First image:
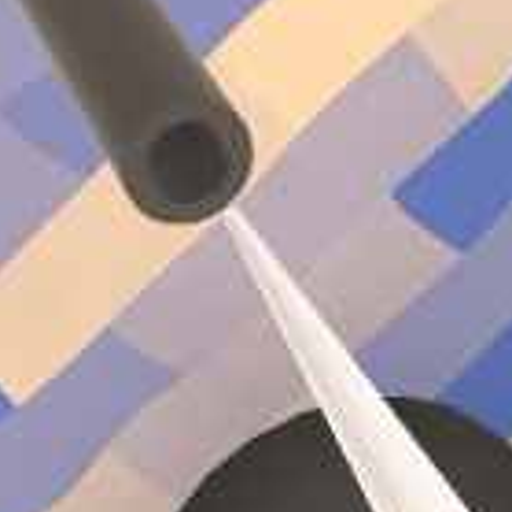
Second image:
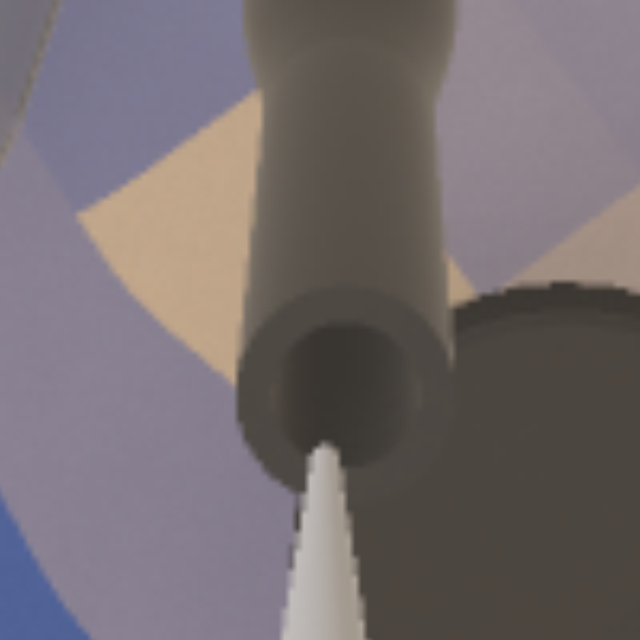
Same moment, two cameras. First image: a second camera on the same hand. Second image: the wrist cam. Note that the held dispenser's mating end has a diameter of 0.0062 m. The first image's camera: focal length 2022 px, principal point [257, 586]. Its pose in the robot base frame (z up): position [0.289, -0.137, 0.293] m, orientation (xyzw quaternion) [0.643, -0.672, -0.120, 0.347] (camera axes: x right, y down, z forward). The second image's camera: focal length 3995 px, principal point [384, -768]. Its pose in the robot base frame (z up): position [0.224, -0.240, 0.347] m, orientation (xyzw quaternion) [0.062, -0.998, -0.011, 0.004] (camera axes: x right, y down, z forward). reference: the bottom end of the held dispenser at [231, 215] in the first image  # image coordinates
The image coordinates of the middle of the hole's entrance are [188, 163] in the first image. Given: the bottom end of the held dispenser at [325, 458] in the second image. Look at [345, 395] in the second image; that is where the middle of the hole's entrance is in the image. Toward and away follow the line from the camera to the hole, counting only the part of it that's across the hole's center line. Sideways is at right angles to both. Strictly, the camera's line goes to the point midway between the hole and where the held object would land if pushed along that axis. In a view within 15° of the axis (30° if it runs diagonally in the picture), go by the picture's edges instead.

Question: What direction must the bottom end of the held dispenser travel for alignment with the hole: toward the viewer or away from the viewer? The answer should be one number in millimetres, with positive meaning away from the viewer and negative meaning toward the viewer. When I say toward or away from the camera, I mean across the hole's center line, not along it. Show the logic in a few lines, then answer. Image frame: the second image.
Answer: The second image: tip at [325, 458], hole at [345, 395]
The first image: tip at [231, 215], hole at [188, 163]
Let g be the gap along the axis, d the offset away from the second image's camera, and s the offset to the right in the second image
s ≈ -0.9 mm
In the second image it looks 2.8 mm out along the axis: 0.3 g + 0.95 d + 0.01 s = 2.8
In the first image it looks 4.8 mm out along the axis: 0.53 g - 0.36 d + 0.77 s = 4.8
Solving: g = 10.2 mm, d = -0.3 mm
Final answer: 0.3
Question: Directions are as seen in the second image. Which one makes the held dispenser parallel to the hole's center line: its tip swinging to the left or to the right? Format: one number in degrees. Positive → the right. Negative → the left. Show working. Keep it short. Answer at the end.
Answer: Tip at [325, 458]
20 mm back along its center line: [323, 622]
If it were straight, that would be at [320, 623]
The difference has a component of 3.2 px to the right
At about 24.92 px/mm, that's 3.2 / 24.92 = 0.1 mm
Its tail end leans asin(0.1 / 20) = 0° that way
Final answer: 0
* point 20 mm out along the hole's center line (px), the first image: [270, 294]
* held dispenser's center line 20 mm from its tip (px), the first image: [324, 361]
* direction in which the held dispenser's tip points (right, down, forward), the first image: [-0.31, -0.61, 0.73]
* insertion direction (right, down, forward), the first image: [-0.31, -0.61, 0.73]
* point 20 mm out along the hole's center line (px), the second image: [344, 542]
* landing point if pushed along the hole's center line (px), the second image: [326, 388]
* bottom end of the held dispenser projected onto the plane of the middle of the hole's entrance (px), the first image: [191, 151]
